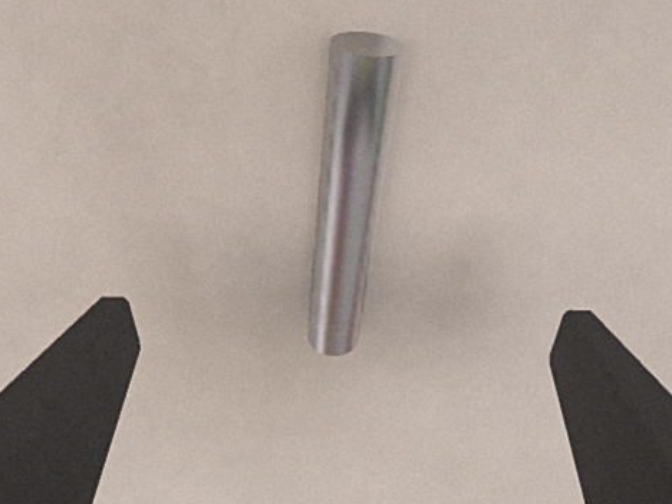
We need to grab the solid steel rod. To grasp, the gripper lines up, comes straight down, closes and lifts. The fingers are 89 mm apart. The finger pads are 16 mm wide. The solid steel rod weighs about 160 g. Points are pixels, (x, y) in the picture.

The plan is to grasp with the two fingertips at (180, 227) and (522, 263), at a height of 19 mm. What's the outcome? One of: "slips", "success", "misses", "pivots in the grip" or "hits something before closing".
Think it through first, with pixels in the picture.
Way in: clear.
Between the pads: nothing. They close 3 mm short of it.
Answer: misses
